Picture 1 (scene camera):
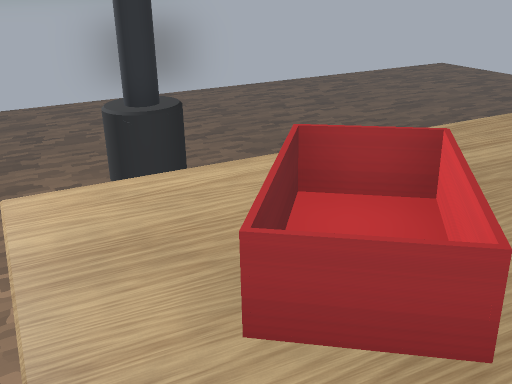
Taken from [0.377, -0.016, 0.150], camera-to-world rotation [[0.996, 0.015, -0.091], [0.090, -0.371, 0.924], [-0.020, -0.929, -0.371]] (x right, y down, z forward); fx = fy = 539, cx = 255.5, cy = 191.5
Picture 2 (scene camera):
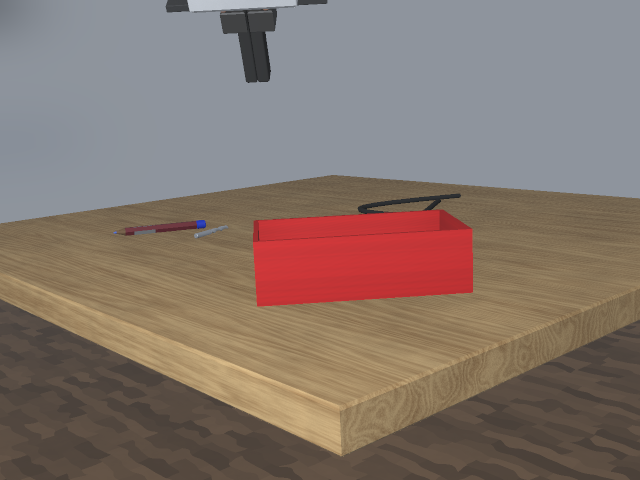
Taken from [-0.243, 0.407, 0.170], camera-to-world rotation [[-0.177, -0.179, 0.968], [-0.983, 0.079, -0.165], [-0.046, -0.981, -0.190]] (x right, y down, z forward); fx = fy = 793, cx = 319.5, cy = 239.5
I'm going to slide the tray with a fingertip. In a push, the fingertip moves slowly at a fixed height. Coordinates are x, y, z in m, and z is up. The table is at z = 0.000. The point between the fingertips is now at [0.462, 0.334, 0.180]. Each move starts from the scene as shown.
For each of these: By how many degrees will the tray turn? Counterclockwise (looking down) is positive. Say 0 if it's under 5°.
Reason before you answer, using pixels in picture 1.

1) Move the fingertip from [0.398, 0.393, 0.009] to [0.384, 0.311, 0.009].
Center of mass: [366, 223]
Path: [332, 166] to [316, 206]
Looking along the push, its line passes 0.034 m right of the center of mass.
Pushing on the right turns it counterclockwise.
Answer: 14

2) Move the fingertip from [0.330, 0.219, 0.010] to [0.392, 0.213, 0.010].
Center of mass: [366, 223]
Path: [211, 274] to [335, 284]
Looking along the push, its line passes 0.053 m right of the center of mass.
Pushing on the right turns it counterclockwise.
Answer: 20
